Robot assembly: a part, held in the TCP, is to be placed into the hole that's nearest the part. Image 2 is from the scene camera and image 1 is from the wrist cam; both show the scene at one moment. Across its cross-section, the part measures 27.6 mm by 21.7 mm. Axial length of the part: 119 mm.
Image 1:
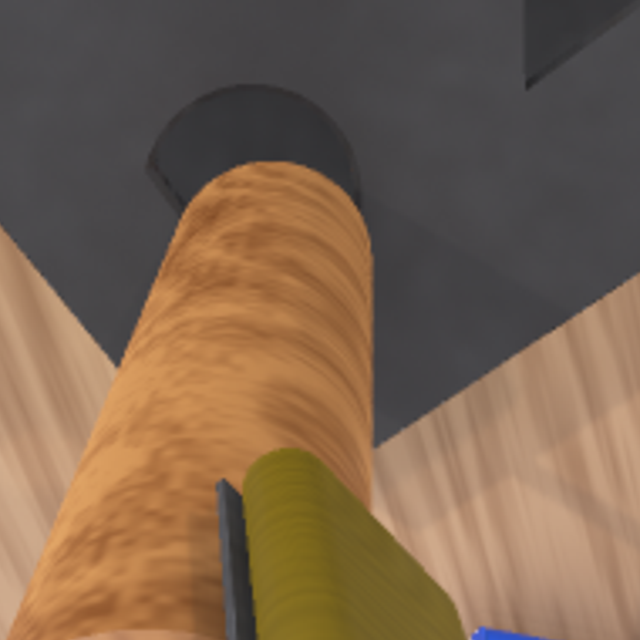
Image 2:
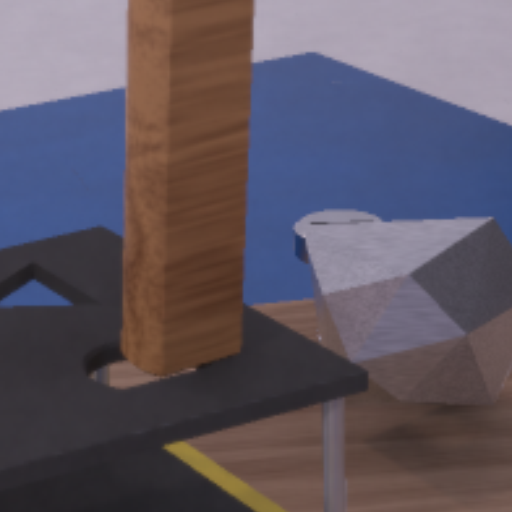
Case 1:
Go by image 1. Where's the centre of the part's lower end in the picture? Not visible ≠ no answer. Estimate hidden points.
(271, 260)

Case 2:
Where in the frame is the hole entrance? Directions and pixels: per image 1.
(250, 201)

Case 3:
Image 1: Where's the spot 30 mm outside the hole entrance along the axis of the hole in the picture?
(247, 256)

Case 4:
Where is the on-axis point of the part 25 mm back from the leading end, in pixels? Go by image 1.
(259, 323)

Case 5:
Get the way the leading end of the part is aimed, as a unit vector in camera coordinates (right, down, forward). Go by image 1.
[0.11, -0.53, 0.84]

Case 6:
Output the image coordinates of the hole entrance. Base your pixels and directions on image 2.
(146, 363)

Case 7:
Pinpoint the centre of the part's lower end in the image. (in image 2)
(180, 354)

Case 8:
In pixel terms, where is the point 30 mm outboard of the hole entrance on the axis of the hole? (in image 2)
(142, 245)

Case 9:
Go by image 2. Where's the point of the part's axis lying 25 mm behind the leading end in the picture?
(183, 259)

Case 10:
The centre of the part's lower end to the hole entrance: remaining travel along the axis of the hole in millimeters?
1 mm

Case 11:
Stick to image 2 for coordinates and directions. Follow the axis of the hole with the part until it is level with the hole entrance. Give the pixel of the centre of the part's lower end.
(181, 359)

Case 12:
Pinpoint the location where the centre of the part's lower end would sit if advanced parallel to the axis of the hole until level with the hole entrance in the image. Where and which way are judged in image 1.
(271, 258)

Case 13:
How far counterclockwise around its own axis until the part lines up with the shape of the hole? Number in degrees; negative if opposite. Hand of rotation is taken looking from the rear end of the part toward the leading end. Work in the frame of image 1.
-4.1

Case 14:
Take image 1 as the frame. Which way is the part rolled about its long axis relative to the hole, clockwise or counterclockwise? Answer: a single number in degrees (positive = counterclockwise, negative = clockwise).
4.1

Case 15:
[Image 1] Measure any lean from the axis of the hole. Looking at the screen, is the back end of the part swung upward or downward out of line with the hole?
downward

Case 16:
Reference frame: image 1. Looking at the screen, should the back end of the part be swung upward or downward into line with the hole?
upward

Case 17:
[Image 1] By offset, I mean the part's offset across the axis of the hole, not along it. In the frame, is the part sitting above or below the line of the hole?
Below

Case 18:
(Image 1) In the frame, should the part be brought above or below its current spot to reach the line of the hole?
Above

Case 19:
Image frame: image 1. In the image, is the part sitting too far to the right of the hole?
Yes

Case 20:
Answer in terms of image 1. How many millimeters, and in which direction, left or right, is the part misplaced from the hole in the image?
3 mm, right

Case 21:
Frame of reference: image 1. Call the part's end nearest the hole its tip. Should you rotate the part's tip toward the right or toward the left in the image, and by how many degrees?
Toward the left, 3.4°

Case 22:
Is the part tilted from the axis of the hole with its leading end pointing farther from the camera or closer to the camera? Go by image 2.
Farther

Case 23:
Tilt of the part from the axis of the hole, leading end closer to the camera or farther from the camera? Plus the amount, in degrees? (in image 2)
3.7° farther
